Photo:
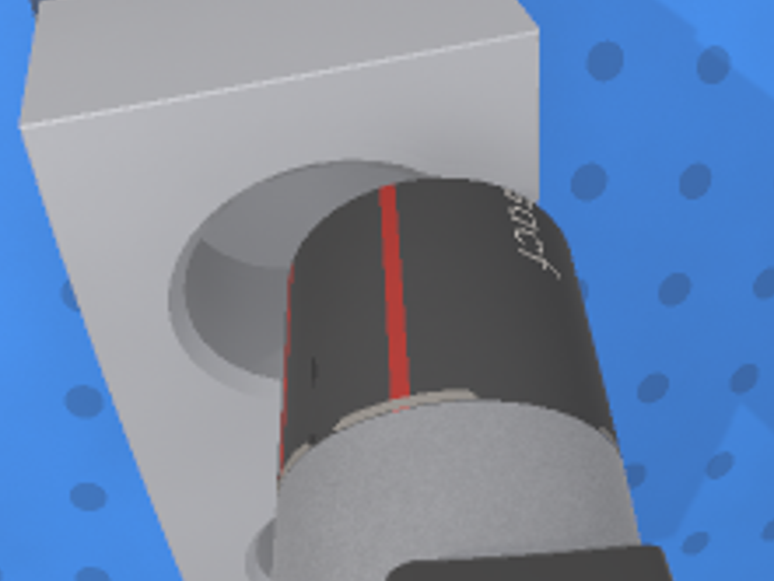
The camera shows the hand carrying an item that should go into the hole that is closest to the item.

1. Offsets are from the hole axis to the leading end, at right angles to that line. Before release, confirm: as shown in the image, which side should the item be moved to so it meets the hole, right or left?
Left

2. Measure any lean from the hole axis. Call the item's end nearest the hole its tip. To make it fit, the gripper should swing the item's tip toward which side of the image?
Left

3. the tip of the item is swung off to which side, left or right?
right
